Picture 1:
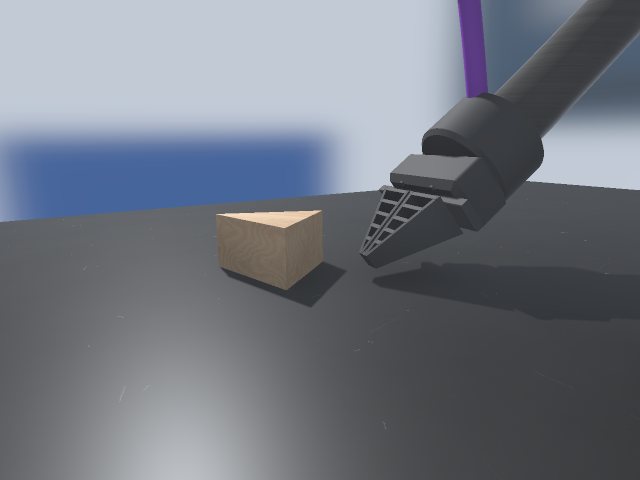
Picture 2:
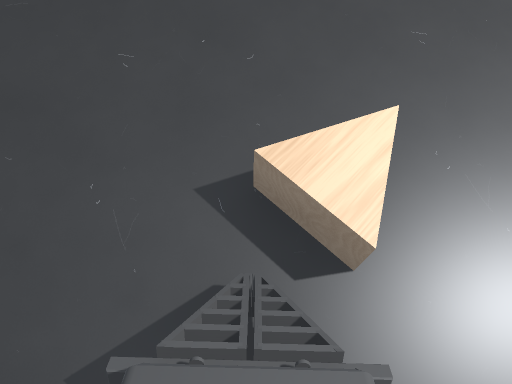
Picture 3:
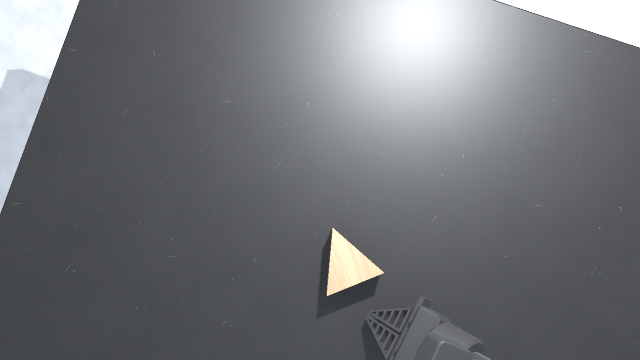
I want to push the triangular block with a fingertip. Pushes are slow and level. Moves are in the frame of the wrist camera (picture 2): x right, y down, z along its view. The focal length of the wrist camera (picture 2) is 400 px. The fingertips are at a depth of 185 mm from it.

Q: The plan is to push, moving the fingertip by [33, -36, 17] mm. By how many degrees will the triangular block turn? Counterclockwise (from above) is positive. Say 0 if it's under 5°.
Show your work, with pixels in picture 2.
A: The push goes from [252, 283] to [317, 204].
In picture 2, it goes mostly up.
The center of mass is at [334, 182]. Projected to the push's height, it's at [332, 188].
The push's line passes through the center of mass.
Pushing up, through the center of mass, slides it with almost no turn.
Answer: 0
